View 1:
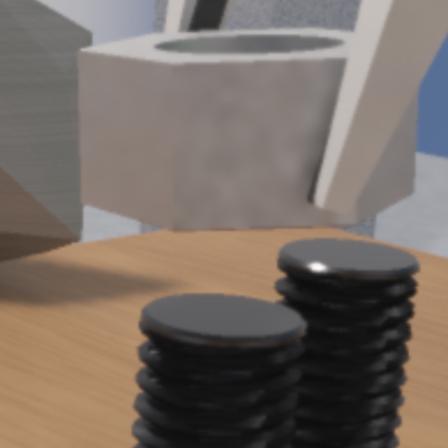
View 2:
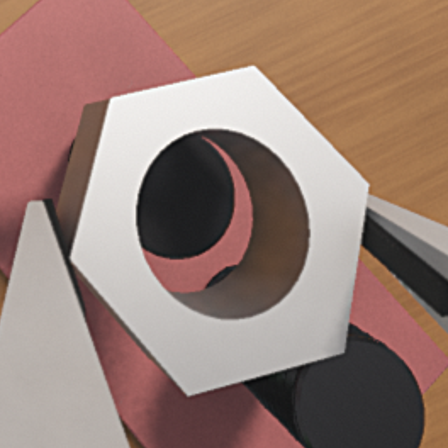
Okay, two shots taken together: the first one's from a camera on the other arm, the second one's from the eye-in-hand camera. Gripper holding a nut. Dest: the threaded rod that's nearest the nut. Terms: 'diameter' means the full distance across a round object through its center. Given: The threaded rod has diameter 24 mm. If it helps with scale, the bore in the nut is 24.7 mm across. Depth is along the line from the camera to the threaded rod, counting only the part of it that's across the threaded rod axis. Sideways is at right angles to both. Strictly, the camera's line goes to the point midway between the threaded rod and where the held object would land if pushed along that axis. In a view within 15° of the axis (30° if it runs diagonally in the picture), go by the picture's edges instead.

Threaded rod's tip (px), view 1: (223, 313)
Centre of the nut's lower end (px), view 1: (247, 199)
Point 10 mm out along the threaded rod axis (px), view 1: (229, 243)
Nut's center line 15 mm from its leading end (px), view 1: (248, 86)
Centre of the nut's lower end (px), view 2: (178, 208)
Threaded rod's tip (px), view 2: (174, 193)
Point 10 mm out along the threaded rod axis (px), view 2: (190, 201)
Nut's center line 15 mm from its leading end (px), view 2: (209, 217)
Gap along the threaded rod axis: 0.0171 m
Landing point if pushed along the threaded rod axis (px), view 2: (152, 194)
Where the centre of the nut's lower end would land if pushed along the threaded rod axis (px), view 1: (236, 321)
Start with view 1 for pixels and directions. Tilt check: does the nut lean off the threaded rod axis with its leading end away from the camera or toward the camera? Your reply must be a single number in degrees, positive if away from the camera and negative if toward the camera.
0
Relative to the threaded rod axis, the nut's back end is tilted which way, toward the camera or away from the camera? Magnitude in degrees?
0°
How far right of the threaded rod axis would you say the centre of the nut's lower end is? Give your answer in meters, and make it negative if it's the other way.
0.0019
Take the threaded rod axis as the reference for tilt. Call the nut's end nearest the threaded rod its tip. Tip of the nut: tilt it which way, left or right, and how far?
5° to the left
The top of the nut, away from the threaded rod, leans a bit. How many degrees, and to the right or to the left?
5° to the left
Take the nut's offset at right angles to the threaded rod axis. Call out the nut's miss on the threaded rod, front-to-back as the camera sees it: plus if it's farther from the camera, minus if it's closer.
-3.7 mm
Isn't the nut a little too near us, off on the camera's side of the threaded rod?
Yes
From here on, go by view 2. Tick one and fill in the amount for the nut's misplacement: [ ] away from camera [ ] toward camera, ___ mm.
Toward camera, 3.6 mm
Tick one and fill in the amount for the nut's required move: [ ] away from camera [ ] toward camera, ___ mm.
Away from camera, 3.6 mm
